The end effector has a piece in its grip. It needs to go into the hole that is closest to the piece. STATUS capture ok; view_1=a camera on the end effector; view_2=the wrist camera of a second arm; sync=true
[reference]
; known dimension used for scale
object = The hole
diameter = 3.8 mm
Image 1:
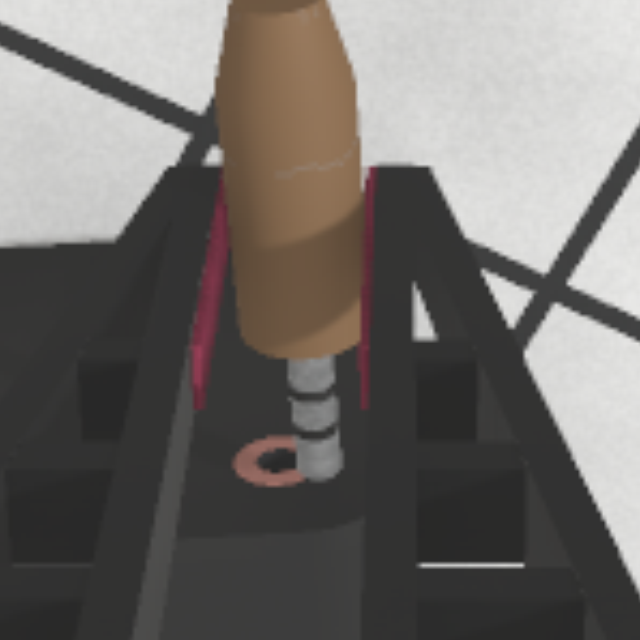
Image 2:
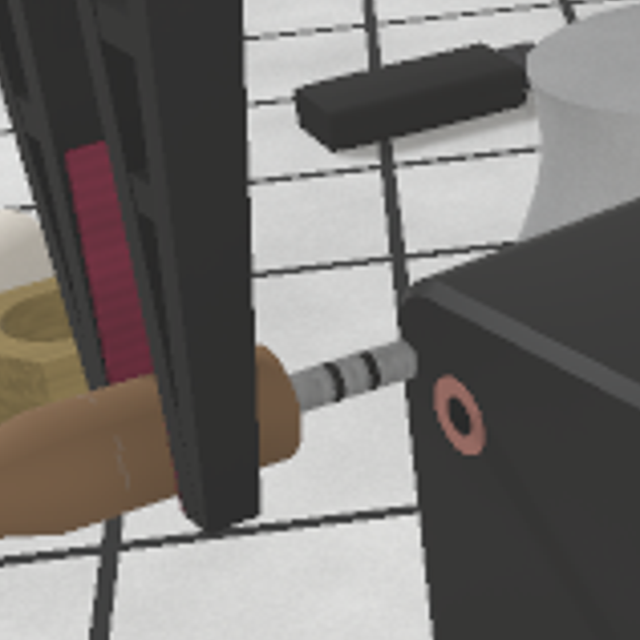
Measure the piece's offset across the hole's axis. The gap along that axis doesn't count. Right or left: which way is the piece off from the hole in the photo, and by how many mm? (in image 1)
Right, 3.2 mm
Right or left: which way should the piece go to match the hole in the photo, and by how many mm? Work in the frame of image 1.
Left, 3.2 mm
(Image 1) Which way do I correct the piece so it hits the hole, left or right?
left
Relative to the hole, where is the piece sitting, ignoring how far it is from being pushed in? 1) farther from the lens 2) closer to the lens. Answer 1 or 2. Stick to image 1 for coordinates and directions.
2
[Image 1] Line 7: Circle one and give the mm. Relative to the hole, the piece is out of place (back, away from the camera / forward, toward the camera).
Forward, toward the camera, 5.6 mm
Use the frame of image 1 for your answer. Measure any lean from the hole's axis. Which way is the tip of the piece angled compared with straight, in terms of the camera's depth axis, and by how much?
Away from the camera, 4.1°
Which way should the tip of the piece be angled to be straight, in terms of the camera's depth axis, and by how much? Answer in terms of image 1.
Toward the camera, 4.1°
